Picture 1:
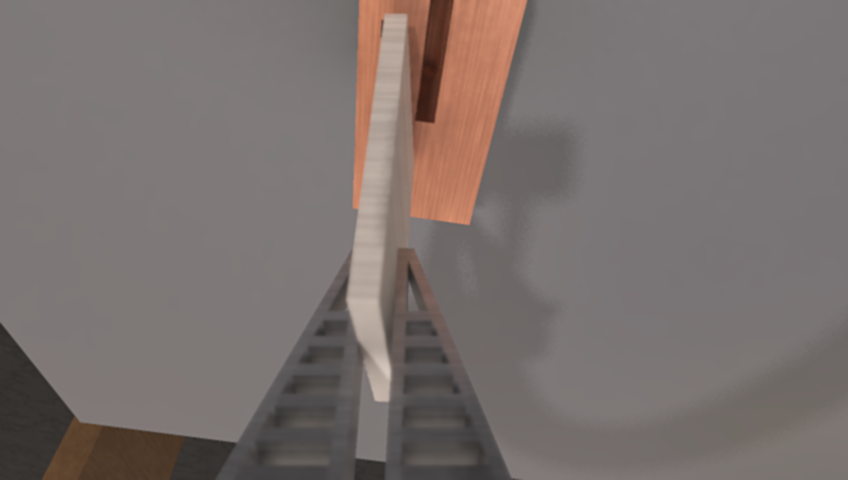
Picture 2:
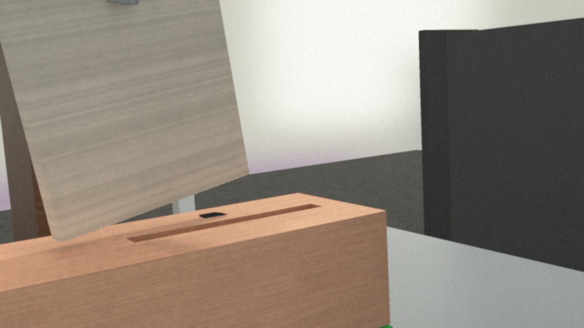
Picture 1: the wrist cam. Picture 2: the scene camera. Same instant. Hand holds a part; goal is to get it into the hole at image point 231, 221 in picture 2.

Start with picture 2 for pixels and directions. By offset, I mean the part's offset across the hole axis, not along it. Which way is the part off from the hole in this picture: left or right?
left
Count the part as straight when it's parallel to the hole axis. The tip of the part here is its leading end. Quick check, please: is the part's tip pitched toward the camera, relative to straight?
No
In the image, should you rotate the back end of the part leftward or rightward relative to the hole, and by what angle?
Rightward, 7°
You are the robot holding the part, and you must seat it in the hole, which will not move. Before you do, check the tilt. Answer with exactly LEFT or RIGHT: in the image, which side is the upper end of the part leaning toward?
LEFT
